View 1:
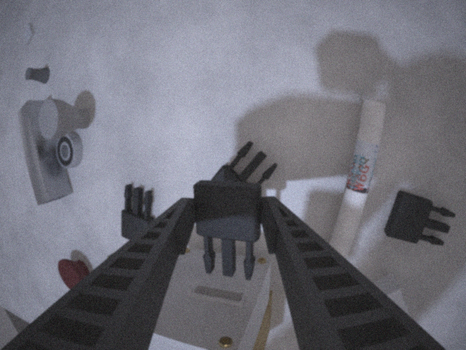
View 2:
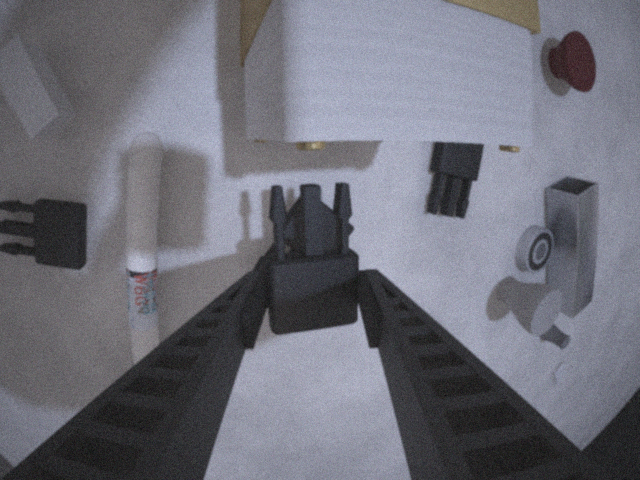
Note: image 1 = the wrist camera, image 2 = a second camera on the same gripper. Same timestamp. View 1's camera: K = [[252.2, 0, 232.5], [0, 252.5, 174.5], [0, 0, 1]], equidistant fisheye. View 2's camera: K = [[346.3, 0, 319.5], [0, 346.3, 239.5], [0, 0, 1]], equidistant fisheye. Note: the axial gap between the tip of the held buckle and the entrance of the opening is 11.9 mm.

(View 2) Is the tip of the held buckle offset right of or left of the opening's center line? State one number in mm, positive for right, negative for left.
-6
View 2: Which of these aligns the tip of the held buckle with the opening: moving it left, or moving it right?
Right
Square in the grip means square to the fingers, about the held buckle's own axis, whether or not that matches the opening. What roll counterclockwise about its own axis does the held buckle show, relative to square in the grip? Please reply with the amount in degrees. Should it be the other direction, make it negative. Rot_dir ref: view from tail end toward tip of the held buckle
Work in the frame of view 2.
-16
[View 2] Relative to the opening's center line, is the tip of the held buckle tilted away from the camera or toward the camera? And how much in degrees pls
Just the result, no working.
4° away
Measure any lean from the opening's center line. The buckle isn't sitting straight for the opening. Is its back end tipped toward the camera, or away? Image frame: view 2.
Toward
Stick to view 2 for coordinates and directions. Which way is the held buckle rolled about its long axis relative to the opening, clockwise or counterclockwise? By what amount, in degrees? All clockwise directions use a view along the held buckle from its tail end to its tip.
1° counterclockwise
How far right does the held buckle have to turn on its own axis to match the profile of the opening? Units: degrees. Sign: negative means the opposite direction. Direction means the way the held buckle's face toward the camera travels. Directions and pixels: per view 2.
+1
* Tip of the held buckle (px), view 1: (229, 273)
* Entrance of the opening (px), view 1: (218, 293)
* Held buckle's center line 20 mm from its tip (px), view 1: (228, 237)
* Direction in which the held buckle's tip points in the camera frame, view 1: [0.02, 0.97, 0.24]
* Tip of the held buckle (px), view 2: (310, 184)
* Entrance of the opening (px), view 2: (330, 142)
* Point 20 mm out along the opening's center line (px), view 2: (331, 211)
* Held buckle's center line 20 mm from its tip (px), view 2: (311, 251)
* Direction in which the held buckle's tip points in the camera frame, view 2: [-0.02, -0.97, -0.24]
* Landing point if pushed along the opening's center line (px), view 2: (309, 143)
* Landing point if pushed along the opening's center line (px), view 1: (230, 292)
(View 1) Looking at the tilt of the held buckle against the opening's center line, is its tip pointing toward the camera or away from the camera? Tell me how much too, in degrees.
4° away
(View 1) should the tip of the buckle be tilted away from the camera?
no
